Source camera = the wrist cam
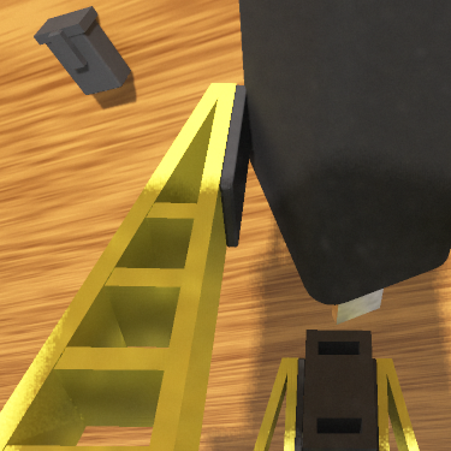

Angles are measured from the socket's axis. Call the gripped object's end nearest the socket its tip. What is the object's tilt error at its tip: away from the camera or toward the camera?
The tip is off by 2° away from the camera.
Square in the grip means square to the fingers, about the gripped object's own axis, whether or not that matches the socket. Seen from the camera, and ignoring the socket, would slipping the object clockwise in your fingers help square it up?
Yes
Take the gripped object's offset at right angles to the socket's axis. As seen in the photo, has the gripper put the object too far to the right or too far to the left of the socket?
It has put it too far to the left.
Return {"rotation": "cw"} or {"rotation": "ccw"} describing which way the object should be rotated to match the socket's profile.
{"rotation": "cw"}
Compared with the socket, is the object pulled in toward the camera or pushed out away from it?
Pushed out
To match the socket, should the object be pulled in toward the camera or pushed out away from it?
Pulled in
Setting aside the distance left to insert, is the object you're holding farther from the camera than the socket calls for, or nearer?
Farther
